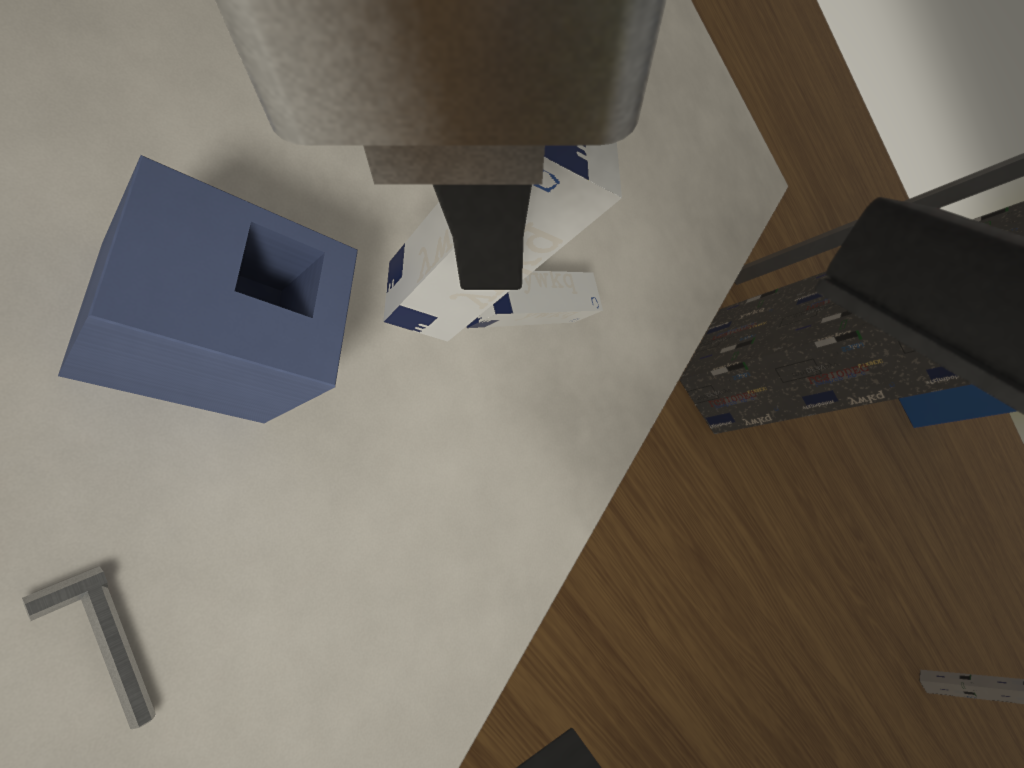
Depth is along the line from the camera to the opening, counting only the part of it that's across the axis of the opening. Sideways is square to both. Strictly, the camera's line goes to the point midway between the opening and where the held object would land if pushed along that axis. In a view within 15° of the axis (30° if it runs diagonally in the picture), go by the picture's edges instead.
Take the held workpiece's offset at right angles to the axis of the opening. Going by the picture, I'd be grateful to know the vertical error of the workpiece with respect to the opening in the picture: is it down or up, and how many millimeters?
Down, 29 mm
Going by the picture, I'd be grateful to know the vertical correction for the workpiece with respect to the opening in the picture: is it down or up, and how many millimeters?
Up, 29 mm
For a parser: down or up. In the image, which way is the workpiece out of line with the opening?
down
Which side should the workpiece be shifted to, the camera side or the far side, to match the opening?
The camera side, 23 mm.
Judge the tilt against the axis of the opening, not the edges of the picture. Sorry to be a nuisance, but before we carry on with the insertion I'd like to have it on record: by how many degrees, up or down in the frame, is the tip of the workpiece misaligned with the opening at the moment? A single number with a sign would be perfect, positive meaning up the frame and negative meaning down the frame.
-9°
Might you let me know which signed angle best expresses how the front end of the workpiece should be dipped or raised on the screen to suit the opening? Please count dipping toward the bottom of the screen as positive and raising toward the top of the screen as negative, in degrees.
-9°
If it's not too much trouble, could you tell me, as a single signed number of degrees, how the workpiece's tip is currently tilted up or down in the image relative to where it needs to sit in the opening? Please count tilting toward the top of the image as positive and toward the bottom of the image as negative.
-9°
